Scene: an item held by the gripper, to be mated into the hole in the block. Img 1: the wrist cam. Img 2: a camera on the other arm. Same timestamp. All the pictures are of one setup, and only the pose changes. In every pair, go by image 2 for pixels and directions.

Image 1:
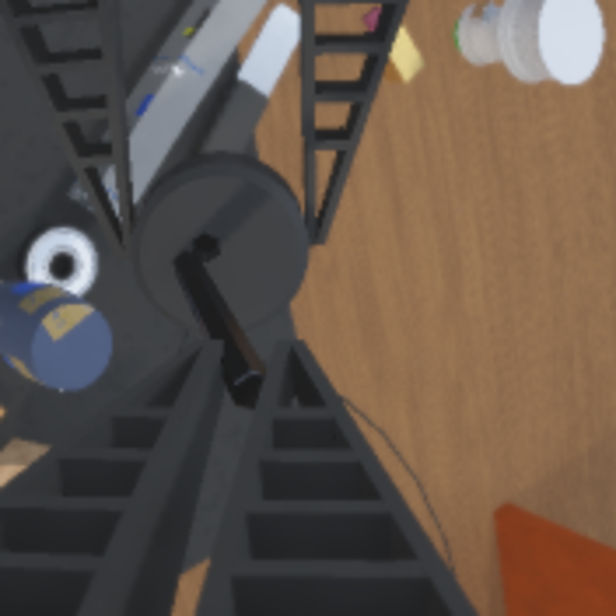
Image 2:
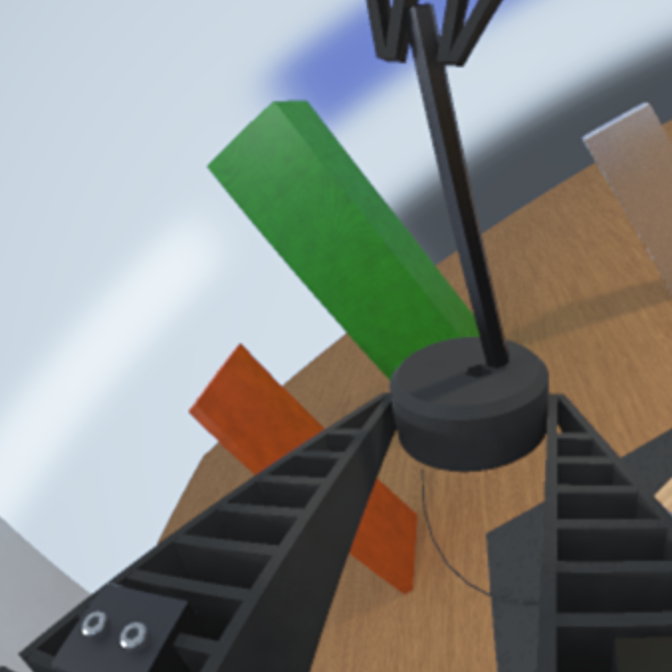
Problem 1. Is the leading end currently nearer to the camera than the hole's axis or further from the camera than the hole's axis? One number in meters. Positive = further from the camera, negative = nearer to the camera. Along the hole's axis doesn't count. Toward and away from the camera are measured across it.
0.0023

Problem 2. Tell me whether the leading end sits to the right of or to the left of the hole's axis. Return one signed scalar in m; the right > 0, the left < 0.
0.0046

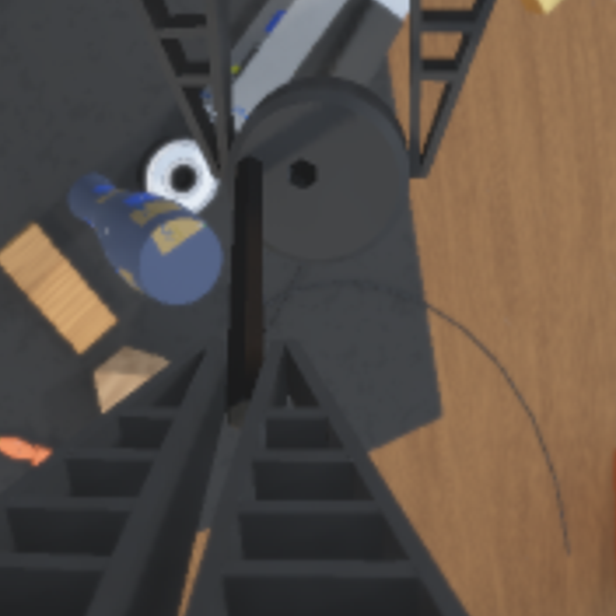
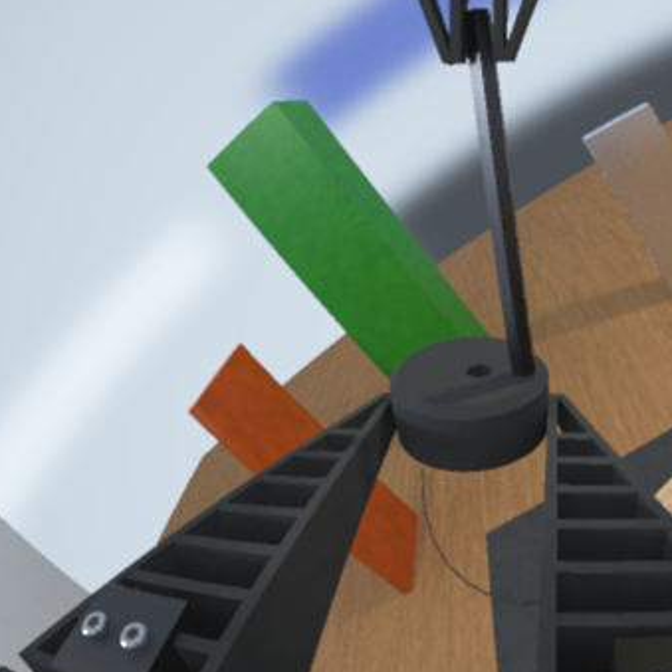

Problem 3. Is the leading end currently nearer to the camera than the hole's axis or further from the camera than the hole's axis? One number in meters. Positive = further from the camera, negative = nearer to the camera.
-0.0028

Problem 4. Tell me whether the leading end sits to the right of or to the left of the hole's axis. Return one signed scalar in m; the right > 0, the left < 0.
0.0102
